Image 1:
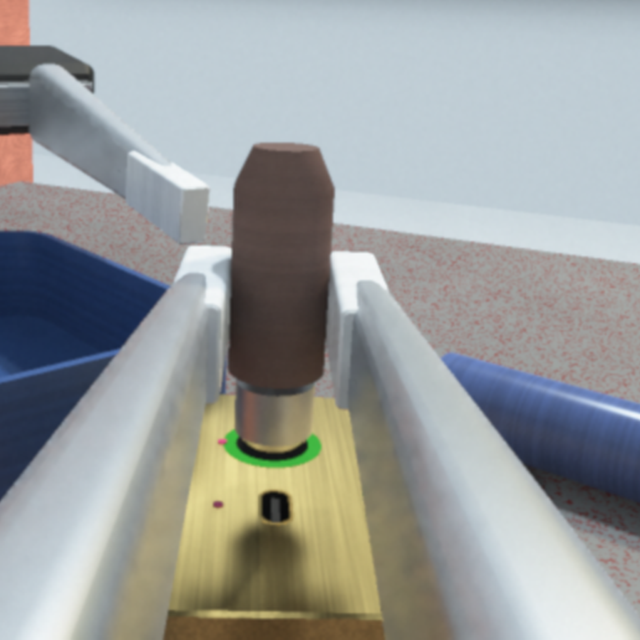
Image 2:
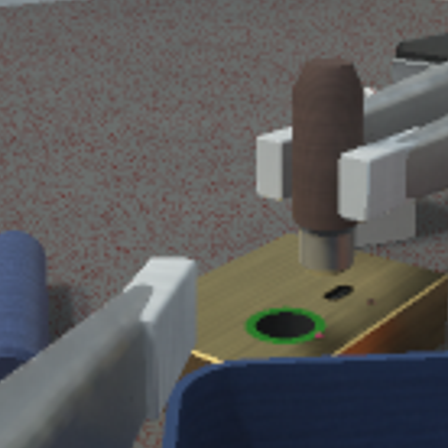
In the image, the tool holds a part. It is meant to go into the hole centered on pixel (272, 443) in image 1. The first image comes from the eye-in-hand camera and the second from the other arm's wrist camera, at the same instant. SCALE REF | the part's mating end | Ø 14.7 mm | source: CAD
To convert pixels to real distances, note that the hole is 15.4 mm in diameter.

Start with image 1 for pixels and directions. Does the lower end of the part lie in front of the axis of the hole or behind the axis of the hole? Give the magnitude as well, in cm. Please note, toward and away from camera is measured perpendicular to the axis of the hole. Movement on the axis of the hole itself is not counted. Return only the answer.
1.74 cm in front
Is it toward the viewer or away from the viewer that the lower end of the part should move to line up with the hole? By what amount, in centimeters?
1.74 cm away
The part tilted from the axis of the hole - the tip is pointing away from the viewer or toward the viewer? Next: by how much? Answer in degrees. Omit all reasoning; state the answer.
0.0°
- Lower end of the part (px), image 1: [272, 438]
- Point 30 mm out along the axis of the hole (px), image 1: [278, 307]
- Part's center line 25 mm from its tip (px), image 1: [278, 312]
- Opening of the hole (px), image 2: [285, 325]
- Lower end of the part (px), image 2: [326, 268]
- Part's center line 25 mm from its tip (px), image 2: [327, 178]
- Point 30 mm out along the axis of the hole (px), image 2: [284, 214]
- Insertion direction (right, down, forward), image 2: [-0.02, 0.93, 0.38]
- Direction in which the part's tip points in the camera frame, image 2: [-0.02, 0.93, 0.38]
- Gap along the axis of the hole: 0.99 cm
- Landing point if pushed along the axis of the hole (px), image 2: [326, 302]
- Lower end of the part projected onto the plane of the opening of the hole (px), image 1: [270, 486]
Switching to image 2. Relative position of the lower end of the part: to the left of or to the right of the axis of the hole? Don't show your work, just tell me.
Right
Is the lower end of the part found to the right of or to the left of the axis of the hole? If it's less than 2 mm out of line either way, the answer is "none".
Right
